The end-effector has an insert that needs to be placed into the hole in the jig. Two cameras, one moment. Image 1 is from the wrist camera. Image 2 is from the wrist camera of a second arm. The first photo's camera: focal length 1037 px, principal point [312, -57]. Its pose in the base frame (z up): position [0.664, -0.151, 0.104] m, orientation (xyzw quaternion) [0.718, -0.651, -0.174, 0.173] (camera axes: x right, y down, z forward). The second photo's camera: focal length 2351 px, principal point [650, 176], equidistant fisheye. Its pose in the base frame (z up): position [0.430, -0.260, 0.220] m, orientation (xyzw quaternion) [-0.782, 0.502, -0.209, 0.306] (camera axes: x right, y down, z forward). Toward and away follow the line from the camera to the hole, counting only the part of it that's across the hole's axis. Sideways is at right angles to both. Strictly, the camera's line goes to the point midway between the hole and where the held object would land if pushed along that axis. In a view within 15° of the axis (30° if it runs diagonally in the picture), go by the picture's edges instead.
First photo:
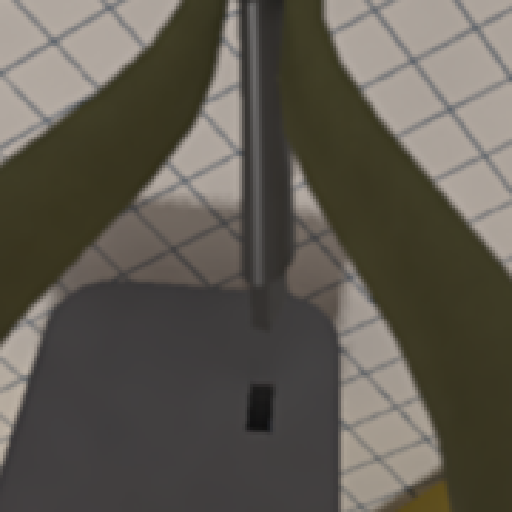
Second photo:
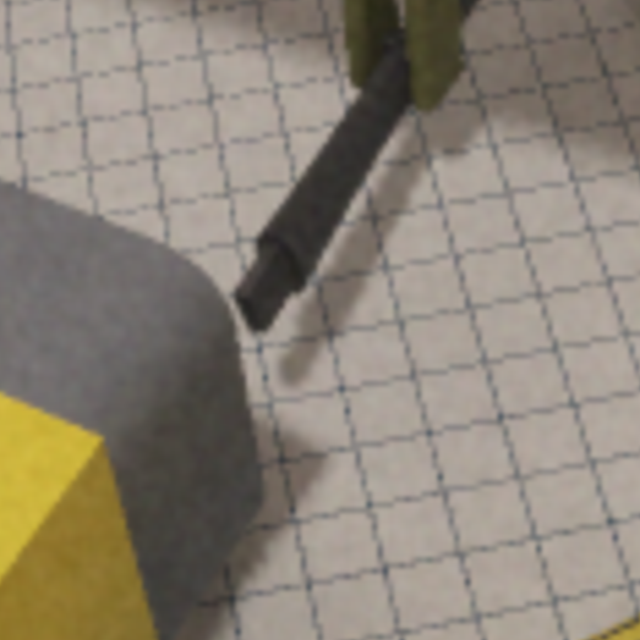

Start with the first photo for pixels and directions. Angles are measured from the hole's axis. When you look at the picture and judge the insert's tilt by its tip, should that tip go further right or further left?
The tip should go further left.
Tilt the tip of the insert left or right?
Left
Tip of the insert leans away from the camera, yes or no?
No
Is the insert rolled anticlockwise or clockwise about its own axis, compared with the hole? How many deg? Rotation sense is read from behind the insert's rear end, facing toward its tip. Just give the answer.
18° clockwise
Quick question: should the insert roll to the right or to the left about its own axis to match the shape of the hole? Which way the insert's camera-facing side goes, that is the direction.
Right
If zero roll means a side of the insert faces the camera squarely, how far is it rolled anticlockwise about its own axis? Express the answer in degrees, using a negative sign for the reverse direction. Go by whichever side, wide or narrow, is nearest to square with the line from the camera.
-23
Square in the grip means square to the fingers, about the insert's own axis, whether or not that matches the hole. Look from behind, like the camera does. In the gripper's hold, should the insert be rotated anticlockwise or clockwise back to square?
It should be rotated anticlockwise by 18 degrees.
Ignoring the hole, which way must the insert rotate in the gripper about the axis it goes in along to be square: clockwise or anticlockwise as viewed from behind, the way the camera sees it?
anticlockwise
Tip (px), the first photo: [270, 312]
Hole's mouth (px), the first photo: [260, 406]
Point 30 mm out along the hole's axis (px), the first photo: [279, 225]
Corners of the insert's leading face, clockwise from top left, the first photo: [270, 292], [288, 297], [269, 333], [251, 328]
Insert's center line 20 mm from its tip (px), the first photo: [266, 174]
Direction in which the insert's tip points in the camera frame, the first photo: [0.00, 0.91, 0.42]
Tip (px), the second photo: [248, 315]
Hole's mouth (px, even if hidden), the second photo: [177, 403]
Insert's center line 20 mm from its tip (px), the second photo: [321, 199]
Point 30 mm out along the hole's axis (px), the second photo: [312, 218]
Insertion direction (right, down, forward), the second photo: [-0.41, 0.66, -0.63]
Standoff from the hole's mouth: 15 mm
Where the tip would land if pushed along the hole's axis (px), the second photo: [179, 410]
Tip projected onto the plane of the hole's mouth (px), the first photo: [261, 397]
